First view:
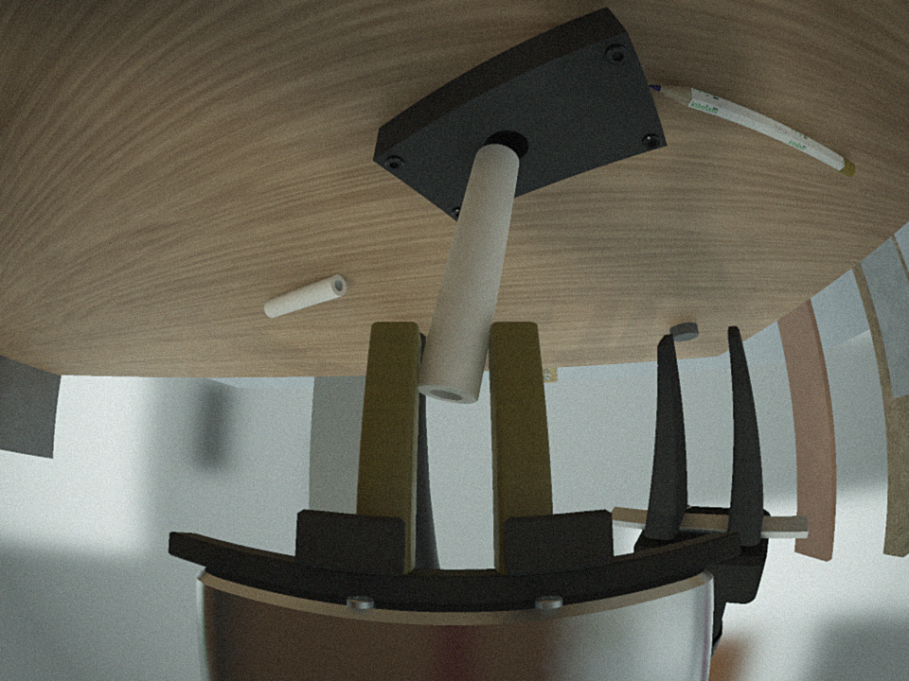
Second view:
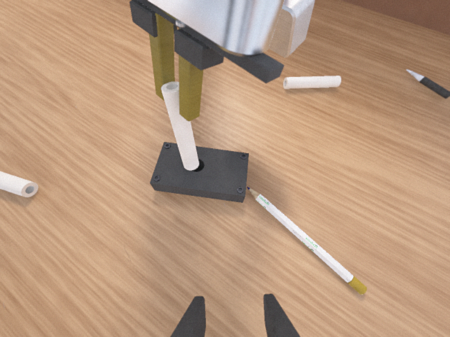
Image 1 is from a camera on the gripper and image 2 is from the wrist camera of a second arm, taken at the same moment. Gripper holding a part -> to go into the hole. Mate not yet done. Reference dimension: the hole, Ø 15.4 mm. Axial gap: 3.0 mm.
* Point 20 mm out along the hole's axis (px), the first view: [511, 190]
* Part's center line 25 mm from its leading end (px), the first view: [485, 213]
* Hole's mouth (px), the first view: [506, 147]
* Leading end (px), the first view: [497, 161]
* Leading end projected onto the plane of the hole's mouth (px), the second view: [191, 165]
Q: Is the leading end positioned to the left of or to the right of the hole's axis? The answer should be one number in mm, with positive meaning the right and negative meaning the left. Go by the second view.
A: -5
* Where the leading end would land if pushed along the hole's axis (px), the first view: [496, 155]
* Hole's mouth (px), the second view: [196, 165]
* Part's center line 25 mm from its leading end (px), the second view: [186, 145]
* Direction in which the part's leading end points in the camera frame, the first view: [0.20, -0.91, 0.37]
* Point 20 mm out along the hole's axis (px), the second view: [195, 154]
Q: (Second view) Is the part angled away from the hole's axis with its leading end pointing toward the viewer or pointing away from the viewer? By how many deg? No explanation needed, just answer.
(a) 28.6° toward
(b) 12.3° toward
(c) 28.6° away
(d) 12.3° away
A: b
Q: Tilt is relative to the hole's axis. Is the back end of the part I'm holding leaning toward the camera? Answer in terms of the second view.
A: No.
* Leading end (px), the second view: [191, 164]
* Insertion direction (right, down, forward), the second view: [-0.05, 0.49, 0.87]
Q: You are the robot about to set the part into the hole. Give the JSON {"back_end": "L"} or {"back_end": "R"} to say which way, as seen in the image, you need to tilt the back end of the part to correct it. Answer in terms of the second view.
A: {"back_end": "R"}
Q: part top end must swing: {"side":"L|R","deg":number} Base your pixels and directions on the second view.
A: {"side":"R","deg":2.5}
